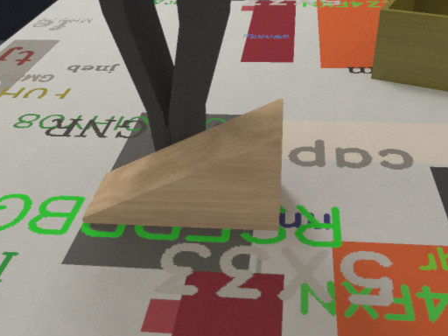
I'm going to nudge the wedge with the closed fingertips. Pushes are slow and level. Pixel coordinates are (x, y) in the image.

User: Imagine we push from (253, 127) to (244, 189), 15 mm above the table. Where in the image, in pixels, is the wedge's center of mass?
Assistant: (211, 176)

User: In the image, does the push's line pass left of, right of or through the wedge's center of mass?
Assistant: Right of it

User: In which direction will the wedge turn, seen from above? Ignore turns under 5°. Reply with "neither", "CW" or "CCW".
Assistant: CW
